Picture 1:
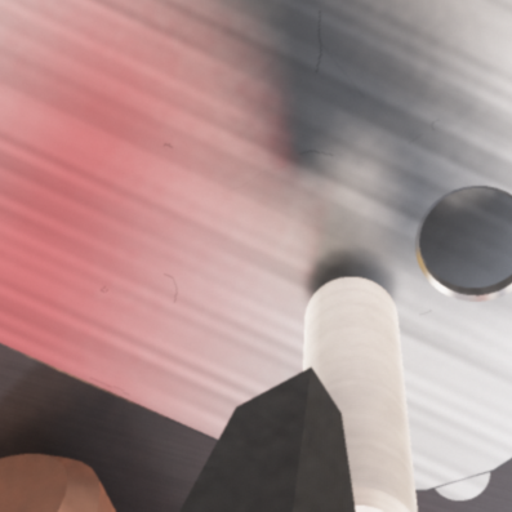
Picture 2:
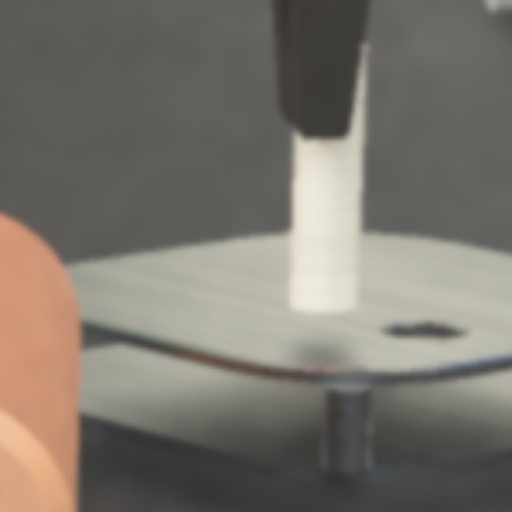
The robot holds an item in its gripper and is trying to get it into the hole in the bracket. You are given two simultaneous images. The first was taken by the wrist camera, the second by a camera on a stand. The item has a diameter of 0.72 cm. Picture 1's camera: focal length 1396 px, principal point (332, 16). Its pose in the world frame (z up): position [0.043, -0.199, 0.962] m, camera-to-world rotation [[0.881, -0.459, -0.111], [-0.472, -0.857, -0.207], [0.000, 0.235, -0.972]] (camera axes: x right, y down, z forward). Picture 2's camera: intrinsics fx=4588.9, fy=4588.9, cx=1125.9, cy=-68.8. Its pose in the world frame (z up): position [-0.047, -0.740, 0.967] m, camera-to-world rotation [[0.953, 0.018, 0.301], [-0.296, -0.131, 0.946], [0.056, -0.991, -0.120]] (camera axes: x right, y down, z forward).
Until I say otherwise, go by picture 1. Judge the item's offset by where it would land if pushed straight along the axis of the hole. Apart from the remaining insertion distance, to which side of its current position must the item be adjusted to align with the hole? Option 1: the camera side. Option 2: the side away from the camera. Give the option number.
1

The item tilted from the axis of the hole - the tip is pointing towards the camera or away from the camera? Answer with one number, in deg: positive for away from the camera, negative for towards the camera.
0

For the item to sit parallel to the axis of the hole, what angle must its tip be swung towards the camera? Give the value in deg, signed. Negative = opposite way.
0

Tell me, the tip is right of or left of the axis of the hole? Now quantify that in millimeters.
left, 10.6 mm

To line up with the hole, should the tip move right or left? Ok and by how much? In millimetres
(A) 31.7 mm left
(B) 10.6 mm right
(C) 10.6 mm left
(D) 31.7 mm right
B
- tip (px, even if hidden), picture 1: (351, 315)
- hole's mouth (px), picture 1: (477, 244)
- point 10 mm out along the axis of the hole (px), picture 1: (491, 298)
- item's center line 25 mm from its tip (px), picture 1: (356, 497)
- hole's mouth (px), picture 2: (424, 330)
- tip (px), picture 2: (323, 312)
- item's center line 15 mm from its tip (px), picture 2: (328, 177)
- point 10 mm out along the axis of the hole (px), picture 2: (428, 241)
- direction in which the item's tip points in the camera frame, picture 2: [-0.06, 0.99, 0.12]
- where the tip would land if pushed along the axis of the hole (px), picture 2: (322, 331)
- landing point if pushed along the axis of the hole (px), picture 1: (350, 304)
